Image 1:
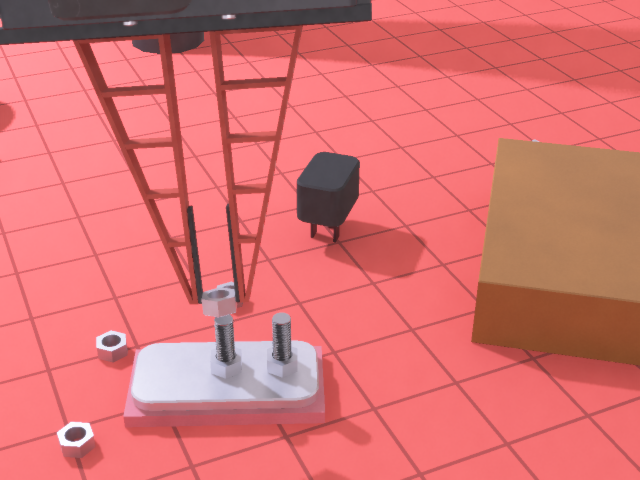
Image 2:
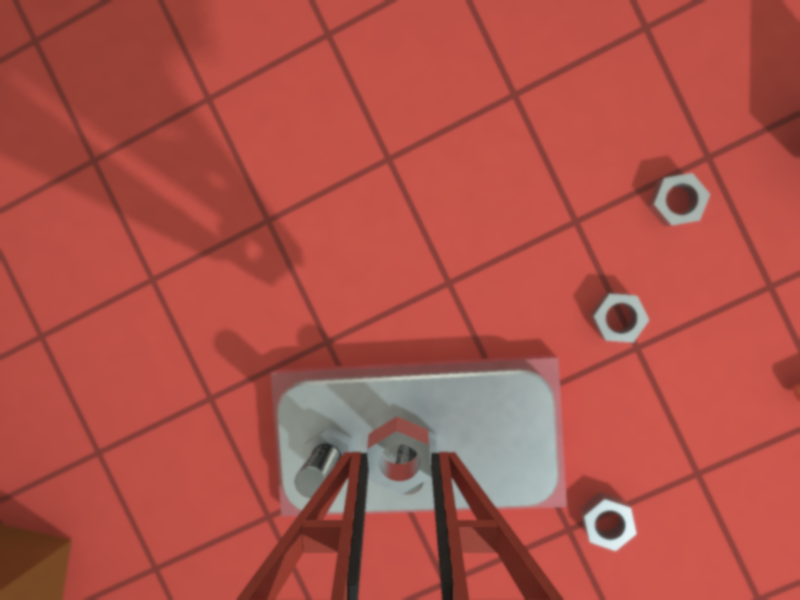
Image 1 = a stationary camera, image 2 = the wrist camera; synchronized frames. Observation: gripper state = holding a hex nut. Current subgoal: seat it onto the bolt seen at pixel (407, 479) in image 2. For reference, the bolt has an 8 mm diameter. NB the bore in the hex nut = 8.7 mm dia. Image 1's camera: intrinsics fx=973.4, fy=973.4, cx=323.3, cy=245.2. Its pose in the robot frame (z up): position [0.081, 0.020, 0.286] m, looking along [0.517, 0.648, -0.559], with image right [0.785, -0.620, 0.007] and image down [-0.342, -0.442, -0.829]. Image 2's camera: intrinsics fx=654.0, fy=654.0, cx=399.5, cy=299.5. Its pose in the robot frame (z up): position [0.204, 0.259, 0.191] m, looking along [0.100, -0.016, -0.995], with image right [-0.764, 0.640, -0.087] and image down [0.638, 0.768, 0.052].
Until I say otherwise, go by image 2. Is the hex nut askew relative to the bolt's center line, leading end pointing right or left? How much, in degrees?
left, 8°
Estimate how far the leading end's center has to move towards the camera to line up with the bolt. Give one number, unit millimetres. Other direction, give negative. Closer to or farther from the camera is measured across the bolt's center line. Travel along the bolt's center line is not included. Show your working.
Image 2: leading end at (399, 446), bolt at (407, 479)
Image 1: leading end at (220, 310), bolt at (223, 318)
Let g be the gap along the axis, d the offset away from image 2's camera, and s the offset to the right in image 2
s ≈ -3.7 mm
In image 2 it looks -6.2 mm out along the axis: 0.32 g + 0.95 d + 0.03 s = -6.2
In image 1 it looks 3.4 mm out along the axis: 0.79 g + 0.57 d + 0.25 s = 3.4
Solving: g = 13.3 mm, d = -10.9 mm
Answer: -10.9
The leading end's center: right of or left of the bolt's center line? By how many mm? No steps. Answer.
left, 3.7 mm
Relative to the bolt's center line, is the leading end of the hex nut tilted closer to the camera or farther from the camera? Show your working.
Leading end at (399, 446)
10 mm back along its center line: (399, 471)
If it were straight, that would be at (395, 460)
The difference has a component of 10.5 px farther from the camera
At about 4.86 px/mm, that's 10.5 / 4.86 = 2.2 mm
Its back end leans asin(2.2 / 10) = 13° that way, so its leading end points closer to the camera
Answer: closer
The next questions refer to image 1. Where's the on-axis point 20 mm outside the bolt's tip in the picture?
(221, 279)
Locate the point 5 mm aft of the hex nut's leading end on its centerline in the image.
(219, 298)
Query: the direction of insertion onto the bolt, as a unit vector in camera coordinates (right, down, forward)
[-0.01, 0.83, 0.56]
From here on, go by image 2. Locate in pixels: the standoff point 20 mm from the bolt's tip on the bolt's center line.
(400, 510)
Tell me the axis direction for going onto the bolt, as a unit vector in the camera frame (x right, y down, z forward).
[0.09, -0.05, 0.99]
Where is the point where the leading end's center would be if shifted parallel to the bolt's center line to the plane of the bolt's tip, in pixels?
(404, 430)
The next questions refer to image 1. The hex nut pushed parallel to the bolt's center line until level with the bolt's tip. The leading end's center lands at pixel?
(222, 337)
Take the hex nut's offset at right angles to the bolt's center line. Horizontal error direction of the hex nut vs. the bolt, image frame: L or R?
L
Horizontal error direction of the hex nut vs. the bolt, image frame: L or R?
L
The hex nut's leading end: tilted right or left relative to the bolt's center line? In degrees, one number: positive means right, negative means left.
3
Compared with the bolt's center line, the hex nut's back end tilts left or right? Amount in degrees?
left, 3°
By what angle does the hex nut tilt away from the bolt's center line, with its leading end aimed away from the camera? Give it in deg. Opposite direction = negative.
-15
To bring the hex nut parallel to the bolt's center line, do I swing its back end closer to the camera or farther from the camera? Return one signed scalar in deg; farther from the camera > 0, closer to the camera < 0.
-15
